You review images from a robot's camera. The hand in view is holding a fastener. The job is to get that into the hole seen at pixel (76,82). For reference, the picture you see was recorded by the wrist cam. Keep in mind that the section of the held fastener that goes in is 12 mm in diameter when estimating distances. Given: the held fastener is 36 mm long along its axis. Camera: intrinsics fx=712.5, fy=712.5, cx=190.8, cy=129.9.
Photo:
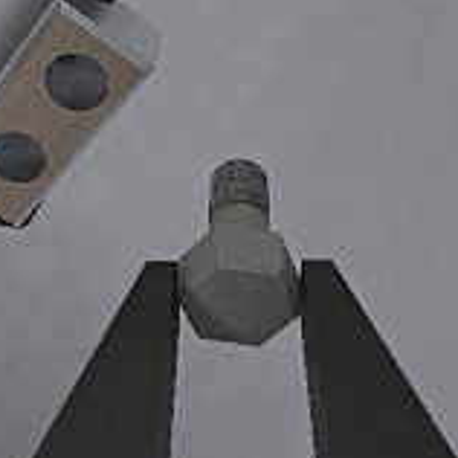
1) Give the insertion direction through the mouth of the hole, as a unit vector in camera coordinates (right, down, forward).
[0.05, -0.51, 0.86]

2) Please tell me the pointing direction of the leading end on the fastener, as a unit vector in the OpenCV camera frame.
[0.06, -0.52, 0.85]

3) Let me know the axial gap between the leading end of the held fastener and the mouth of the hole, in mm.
8.9 mm

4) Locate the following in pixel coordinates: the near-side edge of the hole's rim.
[79, 53]

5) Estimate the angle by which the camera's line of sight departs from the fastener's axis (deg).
35°

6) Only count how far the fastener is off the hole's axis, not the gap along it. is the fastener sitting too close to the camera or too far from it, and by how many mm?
too far from the camera, 11.2 mm

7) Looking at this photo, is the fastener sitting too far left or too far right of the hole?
It's sitting too far right.

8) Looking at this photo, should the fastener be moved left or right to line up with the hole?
It should be moved left.

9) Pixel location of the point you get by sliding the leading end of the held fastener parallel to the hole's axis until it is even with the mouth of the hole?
[239, 157]

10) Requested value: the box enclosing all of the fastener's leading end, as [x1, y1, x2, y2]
[211, 157, 267, 203]

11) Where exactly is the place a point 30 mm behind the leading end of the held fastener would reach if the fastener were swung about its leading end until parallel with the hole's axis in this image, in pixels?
[240, 282]

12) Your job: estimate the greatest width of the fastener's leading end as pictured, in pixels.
56 px

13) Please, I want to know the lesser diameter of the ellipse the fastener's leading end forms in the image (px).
45 px

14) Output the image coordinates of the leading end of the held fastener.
[239, 180]
